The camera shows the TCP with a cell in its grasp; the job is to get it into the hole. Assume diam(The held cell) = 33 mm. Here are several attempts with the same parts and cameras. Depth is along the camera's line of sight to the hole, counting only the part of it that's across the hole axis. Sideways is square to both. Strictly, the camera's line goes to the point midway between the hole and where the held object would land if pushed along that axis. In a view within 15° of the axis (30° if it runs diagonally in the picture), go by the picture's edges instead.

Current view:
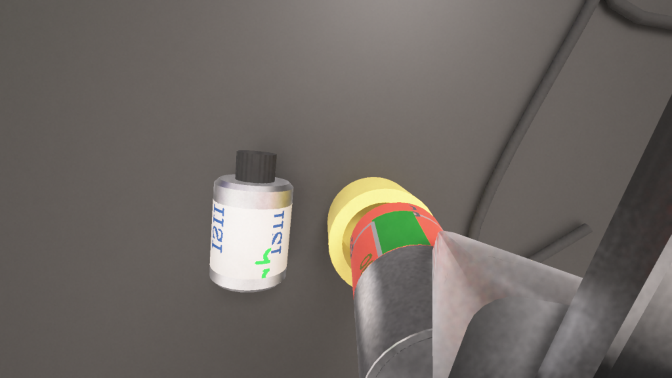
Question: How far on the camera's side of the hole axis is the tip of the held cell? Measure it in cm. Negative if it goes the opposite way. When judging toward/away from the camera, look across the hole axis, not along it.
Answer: 0.45
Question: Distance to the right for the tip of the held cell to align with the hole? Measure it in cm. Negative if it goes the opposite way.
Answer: -0.36
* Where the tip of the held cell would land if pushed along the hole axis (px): (386, 230)
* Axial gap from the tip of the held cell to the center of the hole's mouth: 1.85 cm

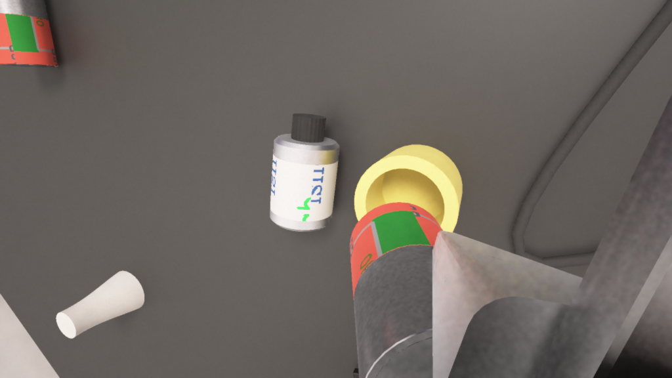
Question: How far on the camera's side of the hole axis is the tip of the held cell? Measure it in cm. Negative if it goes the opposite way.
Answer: -0.17
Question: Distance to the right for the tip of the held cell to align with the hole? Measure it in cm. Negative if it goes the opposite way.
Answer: -0.52
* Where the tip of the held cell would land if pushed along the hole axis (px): (411, 216)
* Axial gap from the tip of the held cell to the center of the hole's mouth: 3.14 cm
